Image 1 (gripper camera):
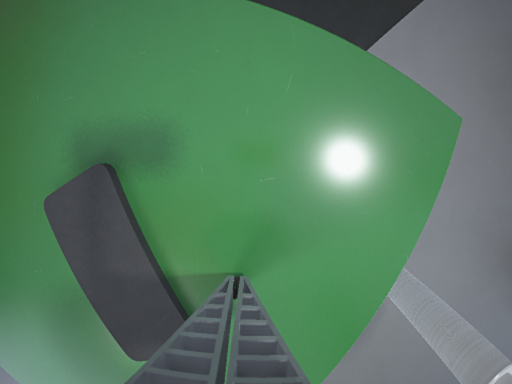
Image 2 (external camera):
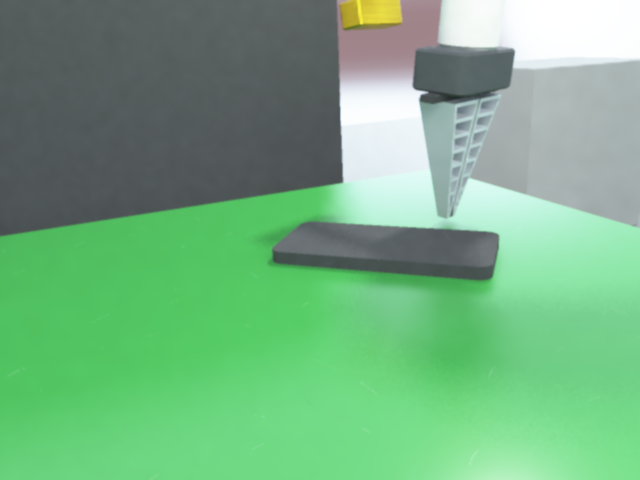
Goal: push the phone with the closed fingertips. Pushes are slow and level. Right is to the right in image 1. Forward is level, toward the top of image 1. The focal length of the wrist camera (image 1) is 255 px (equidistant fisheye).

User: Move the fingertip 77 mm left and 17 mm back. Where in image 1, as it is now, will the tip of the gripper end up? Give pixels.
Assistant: [140, 294]

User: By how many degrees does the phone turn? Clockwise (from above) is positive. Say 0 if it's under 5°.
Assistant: 15
